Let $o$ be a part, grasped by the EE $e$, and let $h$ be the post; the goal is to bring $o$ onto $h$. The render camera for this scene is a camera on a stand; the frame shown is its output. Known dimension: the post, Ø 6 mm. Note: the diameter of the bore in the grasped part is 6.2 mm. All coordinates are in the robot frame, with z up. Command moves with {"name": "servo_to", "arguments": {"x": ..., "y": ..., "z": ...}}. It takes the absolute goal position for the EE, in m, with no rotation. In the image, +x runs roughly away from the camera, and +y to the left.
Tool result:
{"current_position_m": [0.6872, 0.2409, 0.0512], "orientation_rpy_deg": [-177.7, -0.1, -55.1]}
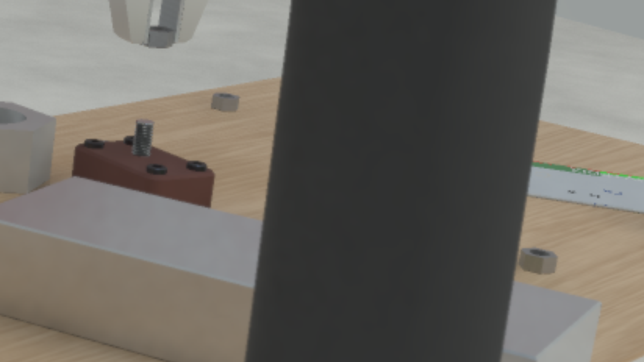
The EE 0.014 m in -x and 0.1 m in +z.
{"name": "servo_to", "arguments": {"x": 0.6732, "y": 0.2409, "z": 0.1512}}

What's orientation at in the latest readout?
[-177.7, -0.1, -55.1]
